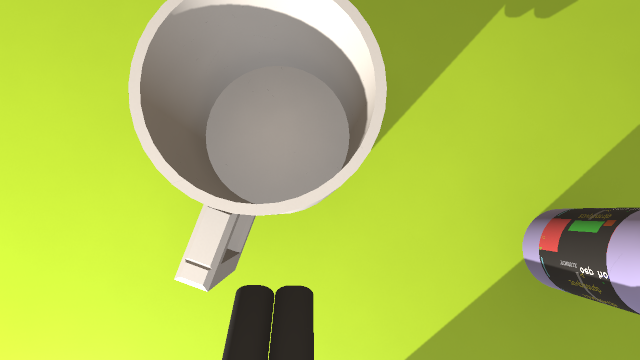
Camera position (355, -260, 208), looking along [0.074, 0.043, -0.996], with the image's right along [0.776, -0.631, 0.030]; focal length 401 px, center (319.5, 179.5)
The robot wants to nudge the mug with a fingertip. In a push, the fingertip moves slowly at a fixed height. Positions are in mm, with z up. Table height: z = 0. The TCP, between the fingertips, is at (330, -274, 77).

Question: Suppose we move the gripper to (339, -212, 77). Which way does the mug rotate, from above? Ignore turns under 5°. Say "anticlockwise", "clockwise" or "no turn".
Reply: clockwise

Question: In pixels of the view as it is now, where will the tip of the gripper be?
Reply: (176, 128)

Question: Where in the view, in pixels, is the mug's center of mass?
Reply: (267, 134)

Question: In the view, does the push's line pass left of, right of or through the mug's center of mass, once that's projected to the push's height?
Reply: Left of it

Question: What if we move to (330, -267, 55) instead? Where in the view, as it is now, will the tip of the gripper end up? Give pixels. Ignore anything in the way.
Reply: (267, 267)

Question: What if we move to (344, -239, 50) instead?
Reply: (253, 187)

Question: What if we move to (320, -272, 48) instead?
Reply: (256, 293)
